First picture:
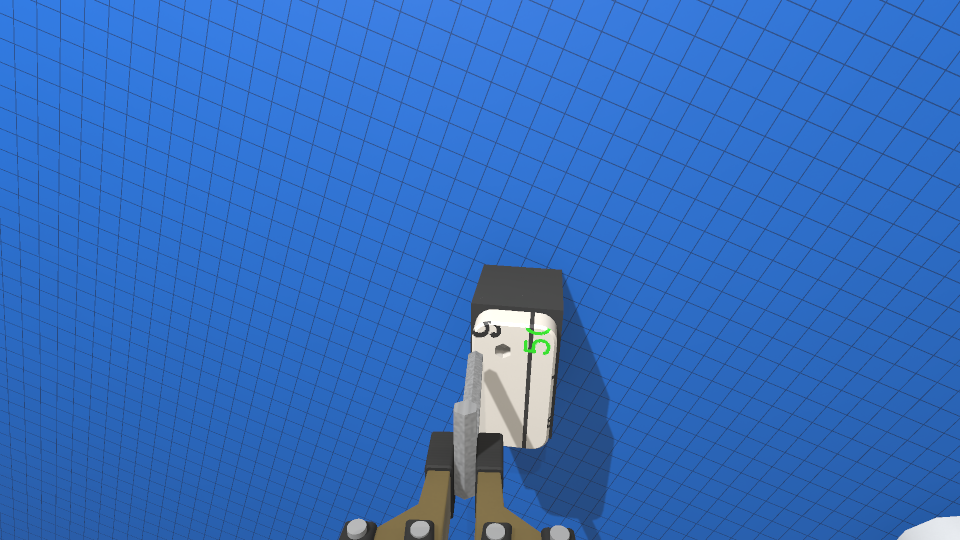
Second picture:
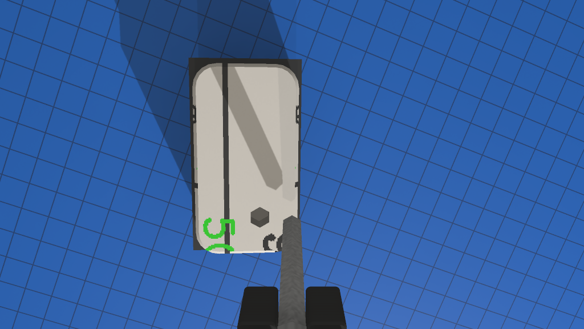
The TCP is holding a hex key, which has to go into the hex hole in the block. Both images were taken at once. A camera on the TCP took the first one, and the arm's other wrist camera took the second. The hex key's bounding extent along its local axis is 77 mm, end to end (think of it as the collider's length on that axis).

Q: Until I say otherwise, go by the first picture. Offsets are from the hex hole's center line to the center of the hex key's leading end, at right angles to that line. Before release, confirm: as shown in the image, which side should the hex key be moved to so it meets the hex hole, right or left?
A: Right
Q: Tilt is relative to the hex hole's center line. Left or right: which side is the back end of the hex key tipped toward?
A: Right
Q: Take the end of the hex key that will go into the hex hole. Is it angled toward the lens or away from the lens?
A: Away from the lens
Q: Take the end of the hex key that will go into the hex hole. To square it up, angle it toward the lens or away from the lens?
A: Toward the lens
